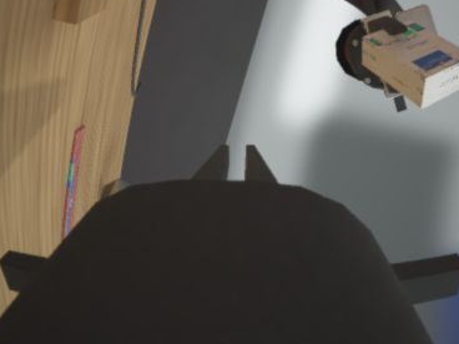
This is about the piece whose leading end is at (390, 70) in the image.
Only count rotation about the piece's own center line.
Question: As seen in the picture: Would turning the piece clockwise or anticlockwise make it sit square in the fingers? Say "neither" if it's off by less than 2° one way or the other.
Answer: Anticlockwise
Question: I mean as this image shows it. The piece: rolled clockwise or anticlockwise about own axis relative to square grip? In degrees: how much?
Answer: 32° clockwise
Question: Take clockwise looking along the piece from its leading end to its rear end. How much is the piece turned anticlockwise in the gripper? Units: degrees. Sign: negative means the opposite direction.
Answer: -32
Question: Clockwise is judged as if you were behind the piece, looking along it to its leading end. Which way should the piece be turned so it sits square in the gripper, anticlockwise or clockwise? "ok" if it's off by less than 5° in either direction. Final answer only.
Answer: Clockwise
